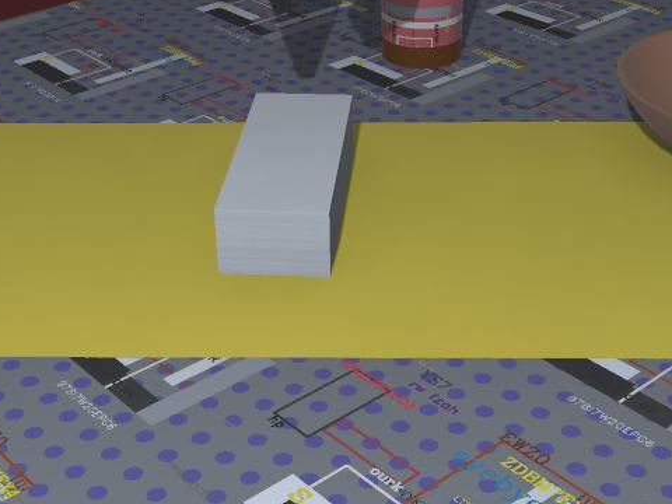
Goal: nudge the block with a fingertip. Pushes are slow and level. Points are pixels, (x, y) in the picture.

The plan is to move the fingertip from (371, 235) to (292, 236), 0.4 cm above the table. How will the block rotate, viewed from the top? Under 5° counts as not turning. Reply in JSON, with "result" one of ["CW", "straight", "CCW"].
{"result": "CW"}
